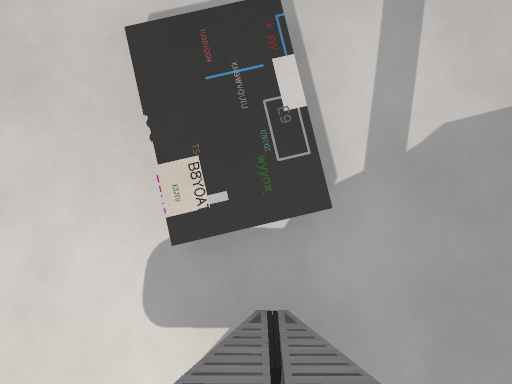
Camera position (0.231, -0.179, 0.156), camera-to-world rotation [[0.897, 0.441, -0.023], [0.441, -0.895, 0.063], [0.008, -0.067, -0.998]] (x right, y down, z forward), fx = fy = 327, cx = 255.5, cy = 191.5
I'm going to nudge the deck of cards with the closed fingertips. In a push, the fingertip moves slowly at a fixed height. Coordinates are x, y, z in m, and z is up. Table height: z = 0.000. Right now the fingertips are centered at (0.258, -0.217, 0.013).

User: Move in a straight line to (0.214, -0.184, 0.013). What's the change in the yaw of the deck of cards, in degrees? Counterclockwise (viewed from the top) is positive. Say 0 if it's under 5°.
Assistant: -10

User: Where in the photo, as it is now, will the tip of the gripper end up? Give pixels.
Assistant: (214, 206)

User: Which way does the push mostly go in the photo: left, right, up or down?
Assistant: up

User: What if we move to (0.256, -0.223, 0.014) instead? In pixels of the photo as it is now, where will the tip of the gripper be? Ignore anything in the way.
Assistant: (260, 332)
